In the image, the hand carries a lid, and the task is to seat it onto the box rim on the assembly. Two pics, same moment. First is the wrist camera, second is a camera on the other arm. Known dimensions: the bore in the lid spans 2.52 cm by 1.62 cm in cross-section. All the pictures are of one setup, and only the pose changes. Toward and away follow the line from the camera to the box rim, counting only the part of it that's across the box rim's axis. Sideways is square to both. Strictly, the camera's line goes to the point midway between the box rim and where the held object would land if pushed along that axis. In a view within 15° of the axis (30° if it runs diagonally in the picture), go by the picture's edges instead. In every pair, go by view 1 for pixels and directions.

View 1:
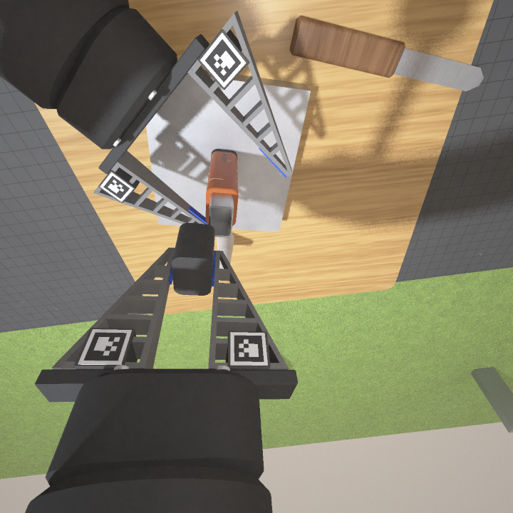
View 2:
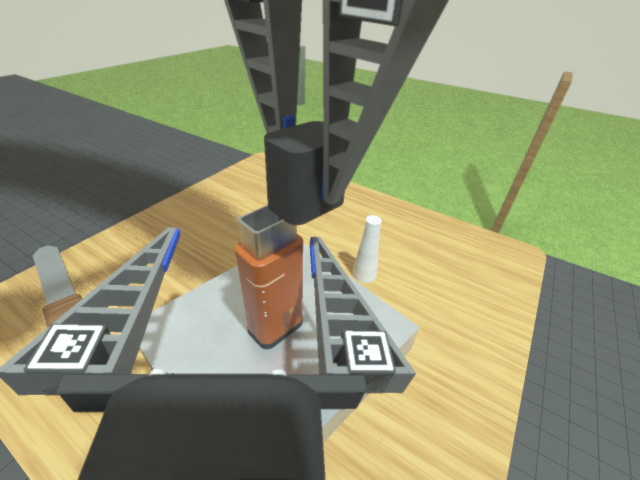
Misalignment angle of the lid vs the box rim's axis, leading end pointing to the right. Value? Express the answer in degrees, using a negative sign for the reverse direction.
0
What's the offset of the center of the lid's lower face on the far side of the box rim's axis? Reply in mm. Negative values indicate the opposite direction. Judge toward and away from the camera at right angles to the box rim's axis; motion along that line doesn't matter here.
+11.4
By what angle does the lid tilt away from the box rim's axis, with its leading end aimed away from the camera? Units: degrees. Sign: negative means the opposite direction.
-1
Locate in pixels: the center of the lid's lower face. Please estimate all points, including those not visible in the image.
(197, 242)
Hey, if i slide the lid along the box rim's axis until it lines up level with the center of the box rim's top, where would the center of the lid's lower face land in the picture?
(198, 234)
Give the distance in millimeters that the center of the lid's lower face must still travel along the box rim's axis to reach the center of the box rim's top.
8.5 mm

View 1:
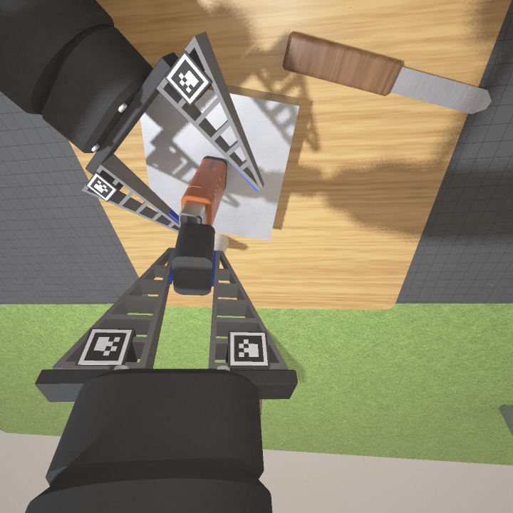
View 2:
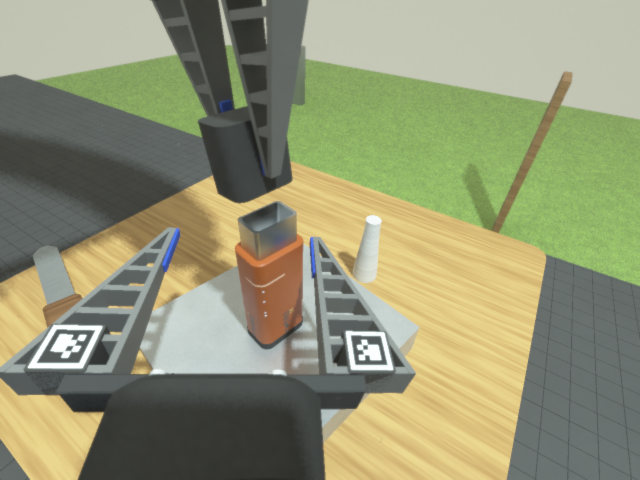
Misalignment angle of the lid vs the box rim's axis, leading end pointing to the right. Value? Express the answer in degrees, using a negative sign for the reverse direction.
-8
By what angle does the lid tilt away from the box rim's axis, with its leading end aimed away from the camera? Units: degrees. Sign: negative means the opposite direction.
+4
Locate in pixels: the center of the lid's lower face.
(197, 242)
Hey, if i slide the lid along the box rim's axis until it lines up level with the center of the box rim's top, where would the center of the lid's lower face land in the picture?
(201, 231)
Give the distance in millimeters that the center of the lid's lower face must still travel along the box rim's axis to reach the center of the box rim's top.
11.9 mm
